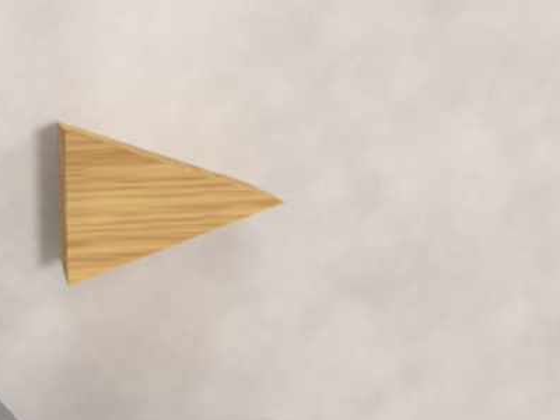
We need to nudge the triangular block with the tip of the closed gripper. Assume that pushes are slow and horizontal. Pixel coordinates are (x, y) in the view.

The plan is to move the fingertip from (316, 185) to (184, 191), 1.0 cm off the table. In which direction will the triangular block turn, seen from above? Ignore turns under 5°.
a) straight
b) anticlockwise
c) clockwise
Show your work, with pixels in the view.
In the view, it goes mostly left.
The center of mass is at (129, 197). Projected to the push's height, it's at (125, 192).
The push's line passes through the center of mass.
Pushing left, through the center of mass, slides it with almost no turn.
Answer: a
